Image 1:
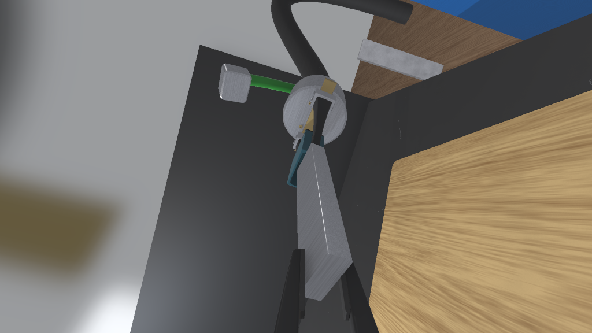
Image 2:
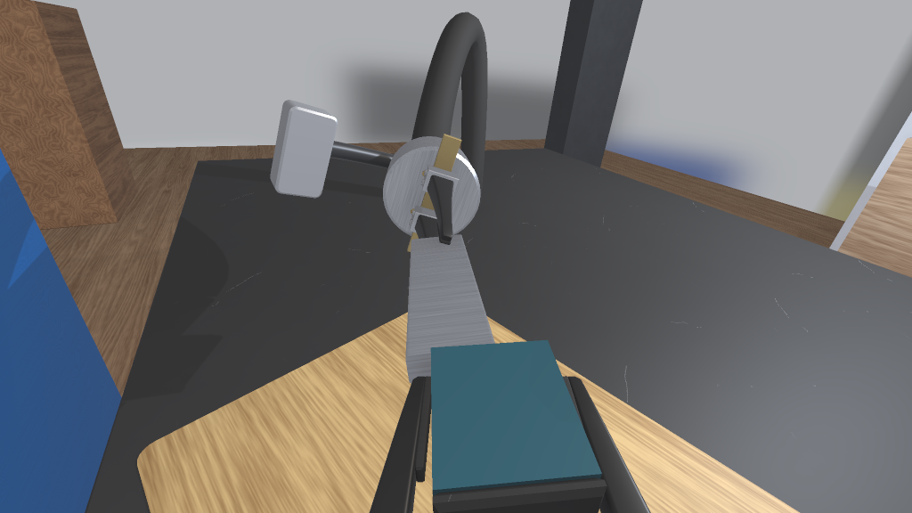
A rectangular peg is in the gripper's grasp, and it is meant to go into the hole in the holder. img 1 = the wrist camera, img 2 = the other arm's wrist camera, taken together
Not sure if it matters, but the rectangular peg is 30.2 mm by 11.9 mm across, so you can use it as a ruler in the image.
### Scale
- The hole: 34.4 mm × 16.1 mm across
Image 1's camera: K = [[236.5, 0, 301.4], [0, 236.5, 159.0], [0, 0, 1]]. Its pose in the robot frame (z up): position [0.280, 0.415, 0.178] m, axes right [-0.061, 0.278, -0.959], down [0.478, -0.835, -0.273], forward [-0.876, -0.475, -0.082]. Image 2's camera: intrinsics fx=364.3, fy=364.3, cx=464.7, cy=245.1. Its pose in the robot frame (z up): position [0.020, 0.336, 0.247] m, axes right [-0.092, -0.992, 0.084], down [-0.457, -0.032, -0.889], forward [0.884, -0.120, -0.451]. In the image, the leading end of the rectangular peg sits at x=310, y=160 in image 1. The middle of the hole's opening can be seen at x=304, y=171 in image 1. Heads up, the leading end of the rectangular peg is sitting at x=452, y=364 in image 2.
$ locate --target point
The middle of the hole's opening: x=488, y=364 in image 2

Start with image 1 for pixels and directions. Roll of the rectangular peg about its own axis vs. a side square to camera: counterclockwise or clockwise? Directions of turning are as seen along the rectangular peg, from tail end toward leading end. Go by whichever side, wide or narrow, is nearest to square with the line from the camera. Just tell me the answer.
Clockwise
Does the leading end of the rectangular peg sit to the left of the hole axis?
No
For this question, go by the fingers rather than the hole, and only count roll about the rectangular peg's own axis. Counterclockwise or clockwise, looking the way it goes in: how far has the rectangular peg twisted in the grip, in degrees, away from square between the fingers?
clockwise, 23 degrees
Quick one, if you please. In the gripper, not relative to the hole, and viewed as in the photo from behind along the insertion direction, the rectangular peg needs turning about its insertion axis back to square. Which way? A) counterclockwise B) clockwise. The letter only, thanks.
A
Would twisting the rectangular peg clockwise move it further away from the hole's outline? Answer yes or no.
Yes
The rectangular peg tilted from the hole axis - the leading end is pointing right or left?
Left
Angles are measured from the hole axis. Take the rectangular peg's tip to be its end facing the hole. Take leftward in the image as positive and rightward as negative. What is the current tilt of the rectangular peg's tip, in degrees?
7°
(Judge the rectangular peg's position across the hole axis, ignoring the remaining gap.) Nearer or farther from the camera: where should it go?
farther
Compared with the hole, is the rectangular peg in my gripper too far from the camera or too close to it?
It's too close to the camera.
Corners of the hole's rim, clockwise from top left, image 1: x=303, y=151, x=321, y=158, x=306, y=189, x=289, y=183
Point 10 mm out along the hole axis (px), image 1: x=303, y=177
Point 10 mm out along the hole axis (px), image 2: x=484, y=343
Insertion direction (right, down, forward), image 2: [0.09, 0.48, -0.87]
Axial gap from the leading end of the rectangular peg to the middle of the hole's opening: 1.2 mm
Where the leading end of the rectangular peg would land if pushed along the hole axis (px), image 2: x=452, y=367
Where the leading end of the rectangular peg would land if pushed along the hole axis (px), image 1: x=310, y=159
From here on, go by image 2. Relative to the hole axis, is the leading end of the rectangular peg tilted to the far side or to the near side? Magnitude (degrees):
Near side, 6°
